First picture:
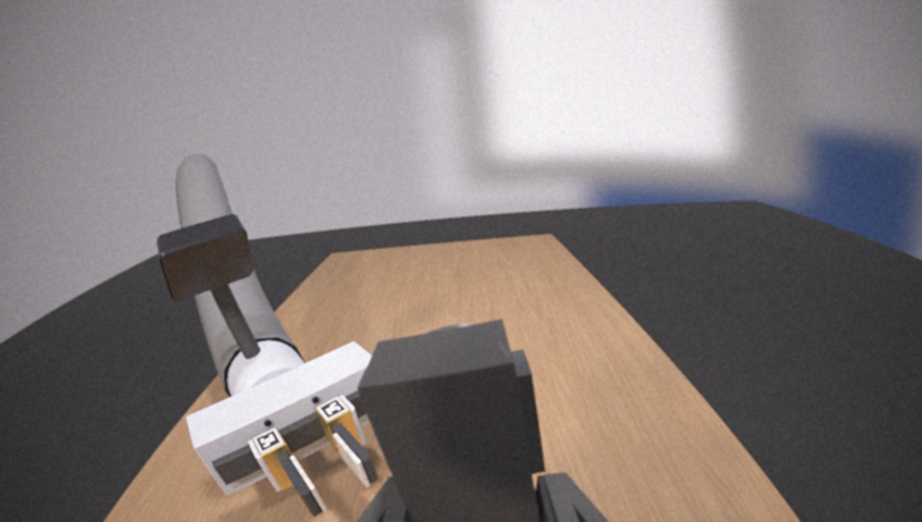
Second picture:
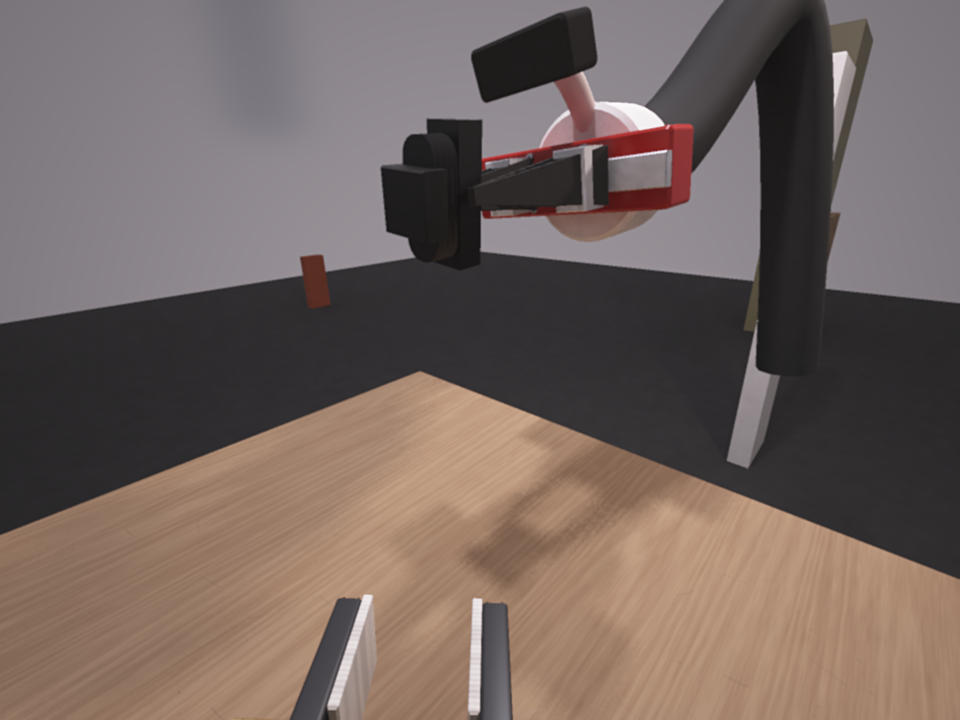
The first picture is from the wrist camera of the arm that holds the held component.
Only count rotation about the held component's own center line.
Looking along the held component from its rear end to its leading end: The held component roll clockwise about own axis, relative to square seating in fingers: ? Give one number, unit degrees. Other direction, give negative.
-11
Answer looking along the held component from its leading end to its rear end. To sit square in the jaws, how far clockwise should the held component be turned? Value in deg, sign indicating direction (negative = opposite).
-11
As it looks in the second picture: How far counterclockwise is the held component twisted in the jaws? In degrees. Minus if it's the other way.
-11
